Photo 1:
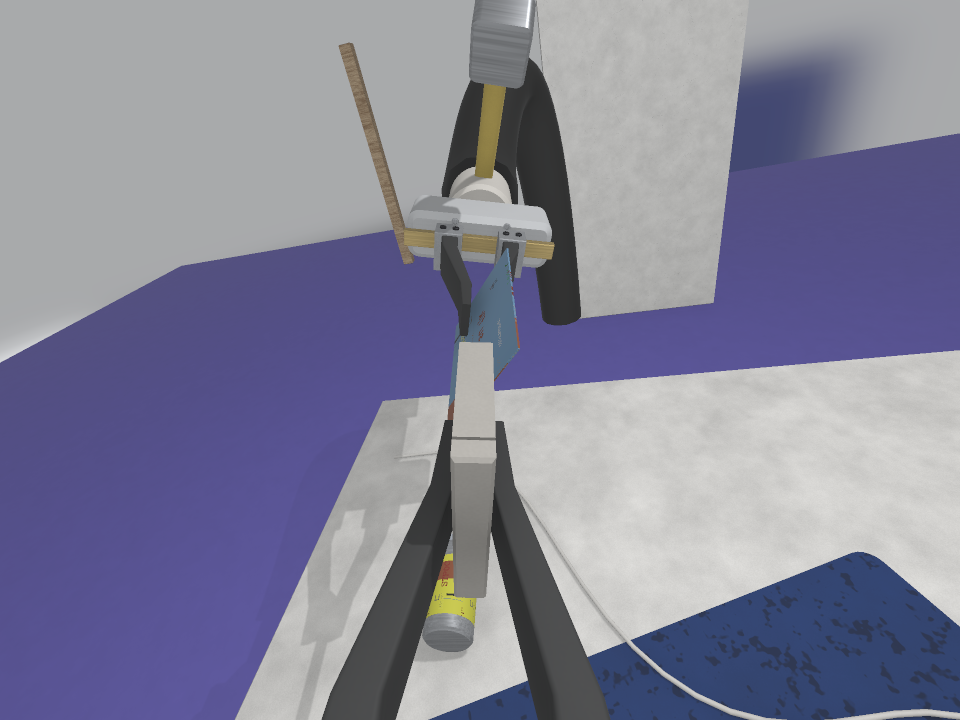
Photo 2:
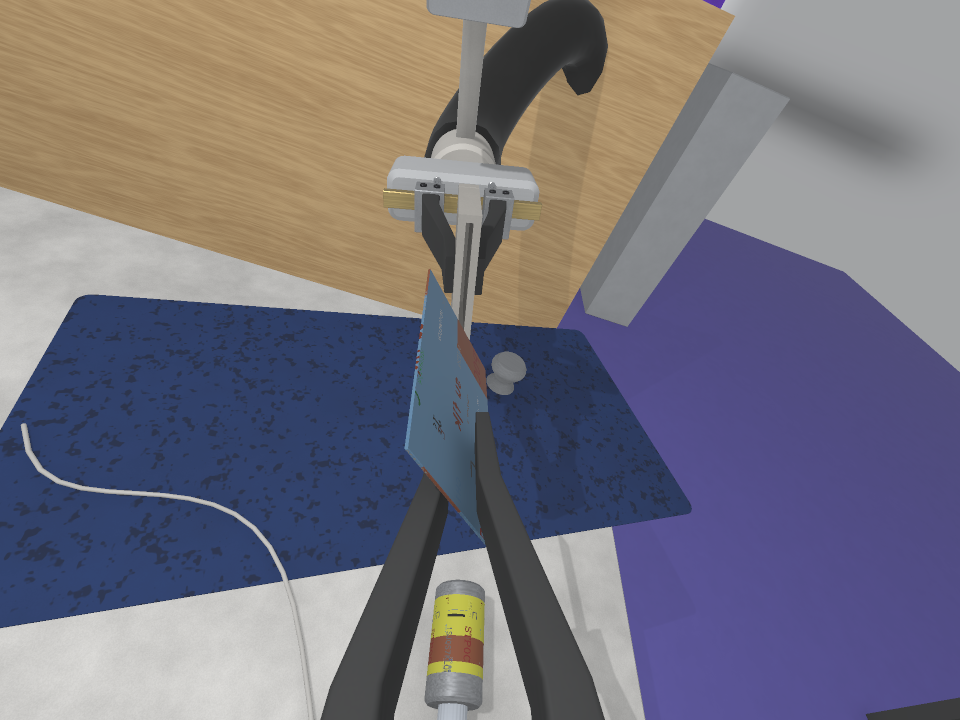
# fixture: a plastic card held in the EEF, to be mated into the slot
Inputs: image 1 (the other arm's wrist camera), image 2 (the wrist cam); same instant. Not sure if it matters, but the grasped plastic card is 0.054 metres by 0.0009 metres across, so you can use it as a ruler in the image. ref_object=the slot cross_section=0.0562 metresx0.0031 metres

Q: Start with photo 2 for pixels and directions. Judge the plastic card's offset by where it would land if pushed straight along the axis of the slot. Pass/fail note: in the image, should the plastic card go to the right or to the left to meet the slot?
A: To the right

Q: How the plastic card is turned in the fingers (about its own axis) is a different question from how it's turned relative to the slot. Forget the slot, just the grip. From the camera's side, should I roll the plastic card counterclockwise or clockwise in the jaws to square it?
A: clockwise

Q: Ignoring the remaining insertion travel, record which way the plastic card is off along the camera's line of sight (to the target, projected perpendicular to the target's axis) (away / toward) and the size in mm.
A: Away, 7.4 mm

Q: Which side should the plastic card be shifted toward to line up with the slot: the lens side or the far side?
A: the lens side

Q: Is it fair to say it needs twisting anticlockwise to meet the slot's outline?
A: No

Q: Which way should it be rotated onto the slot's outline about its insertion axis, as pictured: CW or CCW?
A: CW
